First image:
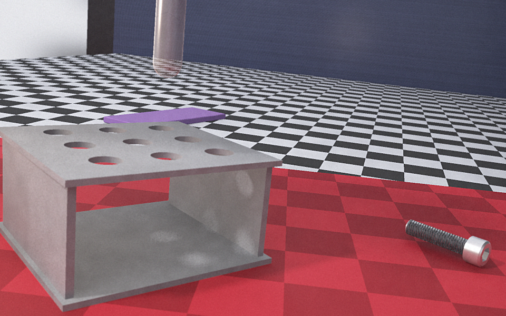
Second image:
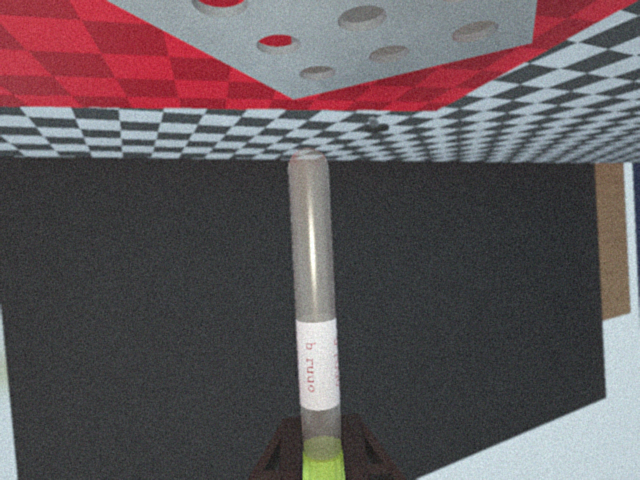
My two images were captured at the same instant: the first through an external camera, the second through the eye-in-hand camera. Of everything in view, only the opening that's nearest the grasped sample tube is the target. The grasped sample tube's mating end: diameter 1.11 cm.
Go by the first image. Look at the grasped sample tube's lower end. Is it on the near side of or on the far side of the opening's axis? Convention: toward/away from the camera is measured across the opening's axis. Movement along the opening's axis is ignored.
far side

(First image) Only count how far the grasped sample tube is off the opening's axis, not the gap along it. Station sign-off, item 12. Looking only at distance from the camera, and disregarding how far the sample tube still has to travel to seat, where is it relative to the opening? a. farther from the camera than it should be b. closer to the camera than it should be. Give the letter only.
a

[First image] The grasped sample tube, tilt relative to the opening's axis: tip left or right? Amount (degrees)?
0°

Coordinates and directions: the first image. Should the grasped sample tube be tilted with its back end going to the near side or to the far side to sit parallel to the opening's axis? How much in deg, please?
1° to the far side
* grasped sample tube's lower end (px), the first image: (166, 77)
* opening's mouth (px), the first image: (166, 155)
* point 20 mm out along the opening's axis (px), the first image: (169, 104)
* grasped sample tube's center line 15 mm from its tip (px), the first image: (169, 37)
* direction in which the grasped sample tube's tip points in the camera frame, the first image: [-0.10, 0.96, 0.25]
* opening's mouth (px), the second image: (278, 45)
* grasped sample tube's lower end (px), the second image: (307, 148)
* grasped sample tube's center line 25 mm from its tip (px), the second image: (311, 238)
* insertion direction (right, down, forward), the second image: [-0.07, -1.00, -0.03]
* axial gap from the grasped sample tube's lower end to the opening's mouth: 29.5 mm
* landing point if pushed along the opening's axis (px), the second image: (299, 41)
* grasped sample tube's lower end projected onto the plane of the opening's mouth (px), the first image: (162, 152)
